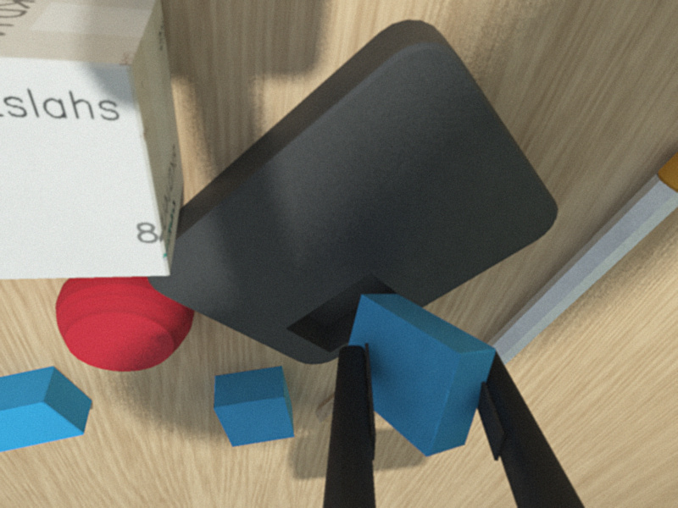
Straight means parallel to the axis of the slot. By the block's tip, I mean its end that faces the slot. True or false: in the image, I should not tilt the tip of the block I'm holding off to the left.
True
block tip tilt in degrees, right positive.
-31
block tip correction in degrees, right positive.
31
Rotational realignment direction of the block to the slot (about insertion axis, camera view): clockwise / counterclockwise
clockwise
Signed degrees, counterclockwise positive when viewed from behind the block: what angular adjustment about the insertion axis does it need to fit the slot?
-25
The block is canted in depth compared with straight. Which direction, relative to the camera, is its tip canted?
Away from the camera
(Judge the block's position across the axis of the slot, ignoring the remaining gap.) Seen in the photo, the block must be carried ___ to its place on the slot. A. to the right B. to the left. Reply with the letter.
B
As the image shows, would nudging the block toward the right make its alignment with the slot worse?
Yes
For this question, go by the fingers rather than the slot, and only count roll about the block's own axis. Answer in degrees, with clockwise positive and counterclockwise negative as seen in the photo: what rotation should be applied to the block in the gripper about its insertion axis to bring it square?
-16°
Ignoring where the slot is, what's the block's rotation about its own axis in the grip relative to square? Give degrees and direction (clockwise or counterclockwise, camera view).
16° clockwise
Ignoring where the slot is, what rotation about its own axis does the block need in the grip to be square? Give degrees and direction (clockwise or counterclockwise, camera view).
16° counterclockwise
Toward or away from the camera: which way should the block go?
Away from the camera
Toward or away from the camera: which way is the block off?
Toward the camera
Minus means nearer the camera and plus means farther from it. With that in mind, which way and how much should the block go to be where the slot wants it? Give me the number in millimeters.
+5.2 mm
